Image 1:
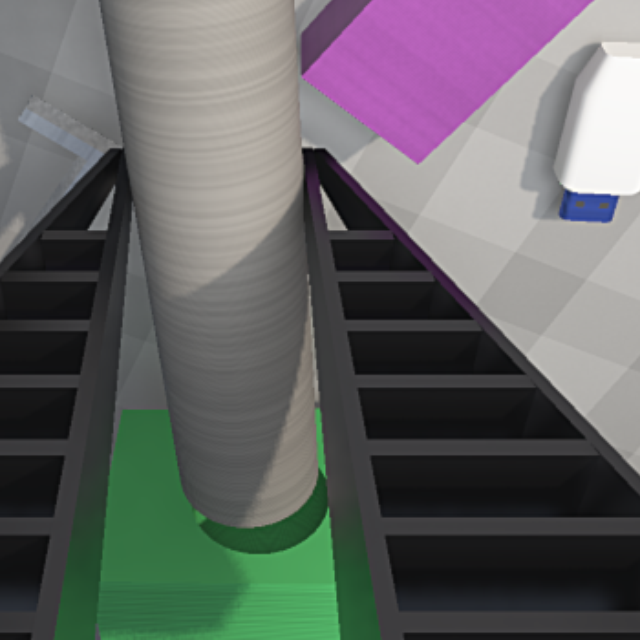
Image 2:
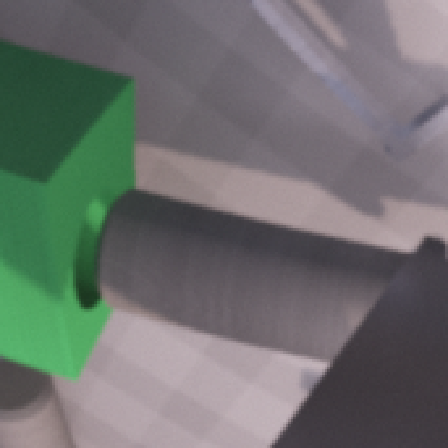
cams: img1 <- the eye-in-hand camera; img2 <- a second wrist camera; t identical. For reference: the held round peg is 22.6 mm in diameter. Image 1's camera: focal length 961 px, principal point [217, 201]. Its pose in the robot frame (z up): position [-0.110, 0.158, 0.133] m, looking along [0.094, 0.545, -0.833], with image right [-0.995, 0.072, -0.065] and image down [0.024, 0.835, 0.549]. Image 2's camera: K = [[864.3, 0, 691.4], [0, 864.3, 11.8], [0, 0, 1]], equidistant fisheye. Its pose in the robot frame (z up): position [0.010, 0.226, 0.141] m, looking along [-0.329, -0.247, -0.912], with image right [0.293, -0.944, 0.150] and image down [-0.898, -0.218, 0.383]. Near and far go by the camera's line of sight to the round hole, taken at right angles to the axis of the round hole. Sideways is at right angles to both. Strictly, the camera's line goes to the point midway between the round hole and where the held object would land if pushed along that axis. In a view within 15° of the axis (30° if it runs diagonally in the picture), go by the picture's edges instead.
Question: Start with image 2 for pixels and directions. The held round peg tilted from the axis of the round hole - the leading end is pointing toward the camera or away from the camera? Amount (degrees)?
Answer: 1° away
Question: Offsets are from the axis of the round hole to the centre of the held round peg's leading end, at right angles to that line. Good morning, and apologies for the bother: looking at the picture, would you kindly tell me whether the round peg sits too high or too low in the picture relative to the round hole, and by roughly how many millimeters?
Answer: Too high, by 1.7 mm
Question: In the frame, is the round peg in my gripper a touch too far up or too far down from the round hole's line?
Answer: up
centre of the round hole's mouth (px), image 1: [259, 495]
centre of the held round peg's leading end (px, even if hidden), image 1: [249, 477]
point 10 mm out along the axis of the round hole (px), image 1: [256, 453]
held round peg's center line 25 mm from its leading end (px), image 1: [237, 366]
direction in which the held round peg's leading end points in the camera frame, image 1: [0.09, 0.83, 0.55]
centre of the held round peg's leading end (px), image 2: [114, 245]
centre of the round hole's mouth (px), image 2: [98, 250]
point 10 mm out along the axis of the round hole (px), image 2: [146, 264]
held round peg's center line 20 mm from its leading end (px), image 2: [213, 272]
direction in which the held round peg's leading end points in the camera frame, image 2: [-0.95, -0.20, -0.23]
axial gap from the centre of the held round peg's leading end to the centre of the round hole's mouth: 3.2 mm
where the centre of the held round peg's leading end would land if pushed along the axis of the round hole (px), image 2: [99, 240]
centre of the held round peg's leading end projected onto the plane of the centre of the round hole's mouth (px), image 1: [250, 490]
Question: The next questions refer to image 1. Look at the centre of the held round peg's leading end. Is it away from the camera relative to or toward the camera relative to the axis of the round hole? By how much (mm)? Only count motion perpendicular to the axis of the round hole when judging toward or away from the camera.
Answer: 1.0 mm away
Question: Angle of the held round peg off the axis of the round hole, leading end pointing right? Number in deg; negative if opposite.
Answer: 1
